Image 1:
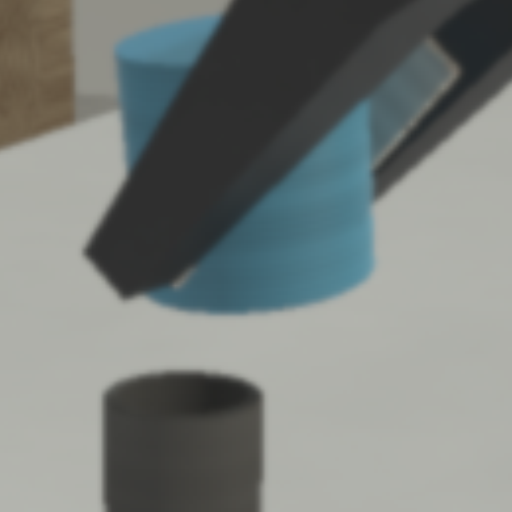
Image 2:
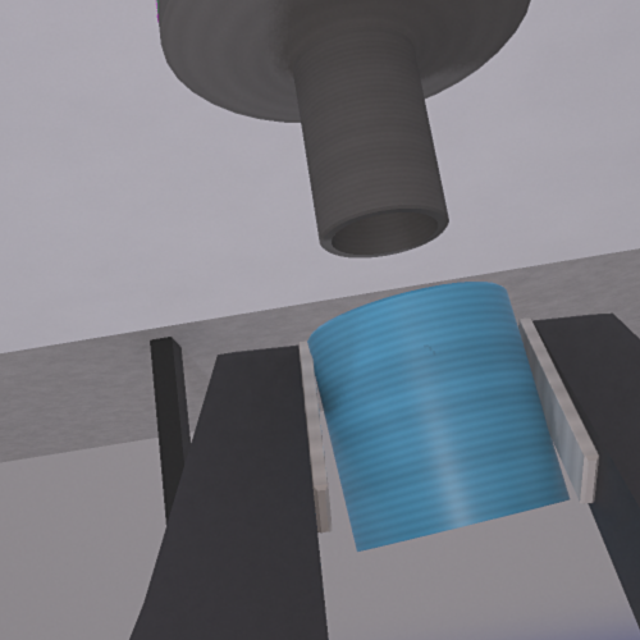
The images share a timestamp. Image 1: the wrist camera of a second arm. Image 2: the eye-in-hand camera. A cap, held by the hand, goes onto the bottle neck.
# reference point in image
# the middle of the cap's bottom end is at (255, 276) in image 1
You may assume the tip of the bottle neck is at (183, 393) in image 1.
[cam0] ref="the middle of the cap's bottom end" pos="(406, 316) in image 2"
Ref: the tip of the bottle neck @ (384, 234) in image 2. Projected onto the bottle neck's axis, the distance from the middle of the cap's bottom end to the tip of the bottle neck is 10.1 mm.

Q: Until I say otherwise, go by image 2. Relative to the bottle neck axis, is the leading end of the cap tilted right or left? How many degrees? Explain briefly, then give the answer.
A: Leading end at (406, 316)
10 mm back along its center line: (436, 429)
If it were straight, that would be at (426, 430)
The difference has a component of 9.9 px right
At about 12.07 px/mm, that's 9.9 / 12.07 = 0.8 mm
Its tail end leans asin(0.8 / 10) = 5° that way, so its leading end points left
Answer: 5° left

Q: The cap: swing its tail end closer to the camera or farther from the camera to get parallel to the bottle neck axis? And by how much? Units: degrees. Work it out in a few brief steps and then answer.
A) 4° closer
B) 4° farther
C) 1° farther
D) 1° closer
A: If it were straight, the cap would be seen about 74° from end-on
It's seen about 78° from end-on
Its tail end leans 78 - 74 = 4° farther from the camera, so its leading end points closer to the camera
Answer: A

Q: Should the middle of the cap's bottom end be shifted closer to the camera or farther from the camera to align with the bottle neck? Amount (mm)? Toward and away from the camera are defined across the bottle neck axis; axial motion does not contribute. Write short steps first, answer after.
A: Image 2: leading end at (406, 316), bottle neck at (384, 234)
Image 1: leading end at (255, 276), bottle neck at (183, 393)
Let g be the gap along the axis, d the offset away from image 2's camera, and s the offset to the right in image 2
s ≈ 0.6 mm
In image 2 it looks 7.3 mm out along the axis: 0.93 g + 0.36 d = 7.3
In image 1 it looks 5.3 mm across the axis (right is positive): -0.91 d - 0.41 s = 5.3
Solving: g = 10.2 mm, d = -6.1 mm
Answer: 6.1 mm farther
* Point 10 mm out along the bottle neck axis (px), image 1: (183, 268)
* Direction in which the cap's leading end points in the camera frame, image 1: [0.13, 0.91, 0.40]
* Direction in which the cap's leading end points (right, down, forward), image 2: [-0.23, -0.93, 0.27]
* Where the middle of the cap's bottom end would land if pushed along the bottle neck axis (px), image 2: (386, 209)
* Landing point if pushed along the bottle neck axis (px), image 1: (253, 405)

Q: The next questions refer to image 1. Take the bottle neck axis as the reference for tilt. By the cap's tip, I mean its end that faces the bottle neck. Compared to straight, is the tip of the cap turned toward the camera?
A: No
